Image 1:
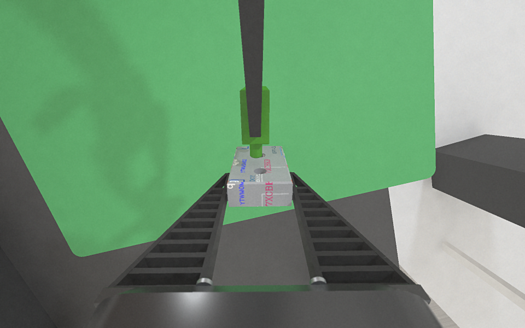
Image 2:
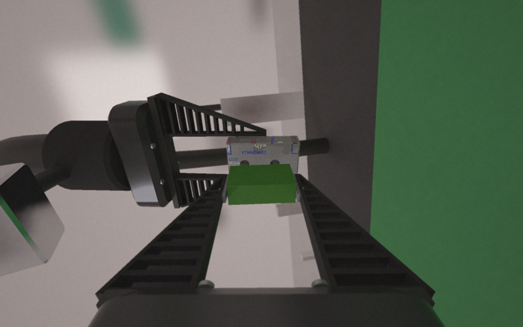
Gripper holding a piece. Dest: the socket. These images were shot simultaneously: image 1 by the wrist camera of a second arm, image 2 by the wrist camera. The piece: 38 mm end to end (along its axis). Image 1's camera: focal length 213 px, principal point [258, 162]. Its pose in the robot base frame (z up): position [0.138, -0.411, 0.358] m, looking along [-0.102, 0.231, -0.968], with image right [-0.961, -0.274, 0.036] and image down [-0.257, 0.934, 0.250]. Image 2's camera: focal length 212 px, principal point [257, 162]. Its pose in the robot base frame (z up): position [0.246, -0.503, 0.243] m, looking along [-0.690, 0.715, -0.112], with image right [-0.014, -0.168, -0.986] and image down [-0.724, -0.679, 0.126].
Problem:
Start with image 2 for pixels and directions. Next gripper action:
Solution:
Swing the piece's tail end 2.8 deg to the left, pivoting on its leading end. Move the piece 2 mm away from the viewer. Then push it straight in.
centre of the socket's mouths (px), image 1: [260, 162]
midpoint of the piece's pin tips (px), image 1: [256, 149]
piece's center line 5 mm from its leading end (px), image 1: [256, 142]
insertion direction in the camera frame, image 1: [0.02, 0.91, 0.42]
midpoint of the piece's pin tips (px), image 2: [259, 166]
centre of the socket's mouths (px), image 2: [259, 164]
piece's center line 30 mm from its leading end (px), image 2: [261, 188]
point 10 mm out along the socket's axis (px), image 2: [259, 169]
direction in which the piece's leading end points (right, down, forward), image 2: [-0.03, -0.45, 0.89]
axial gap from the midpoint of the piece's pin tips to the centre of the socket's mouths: 9 mm
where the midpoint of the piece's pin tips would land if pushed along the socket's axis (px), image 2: [259, 161]
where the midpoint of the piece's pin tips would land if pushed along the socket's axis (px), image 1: [256, 162]
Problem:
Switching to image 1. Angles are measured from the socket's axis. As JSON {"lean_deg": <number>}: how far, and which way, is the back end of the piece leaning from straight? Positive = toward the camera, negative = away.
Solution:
{"lean_deg": -2.8}
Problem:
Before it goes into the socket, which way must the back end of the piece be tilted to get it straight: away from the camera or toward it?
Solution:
The back end must be tilted 2.8° toward the camera.
